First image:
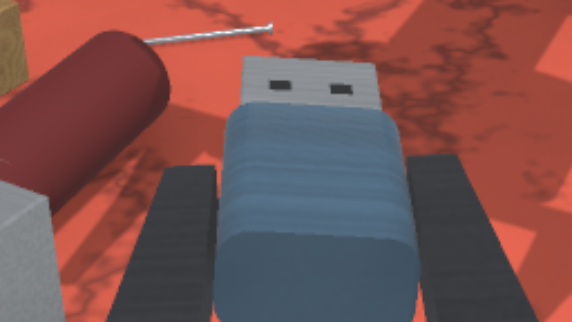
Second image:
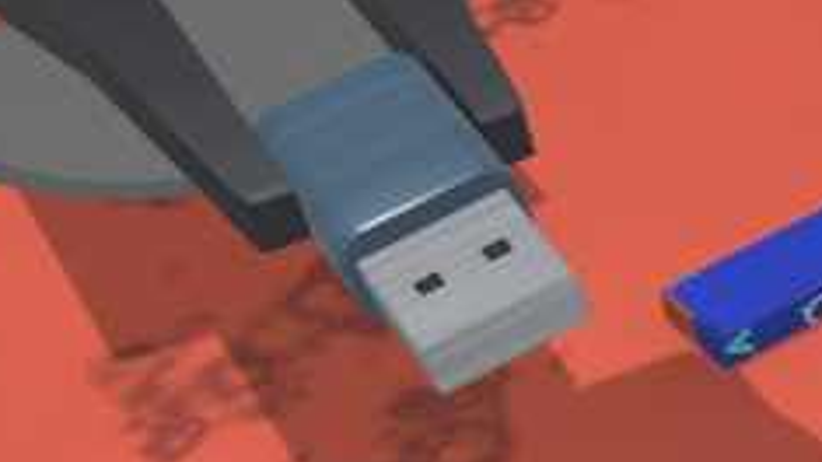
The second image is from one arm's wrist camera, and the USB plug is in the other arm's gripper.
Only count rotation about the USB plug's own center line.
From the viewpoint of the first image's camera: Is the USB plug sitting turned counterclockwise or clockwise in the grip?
clockwise
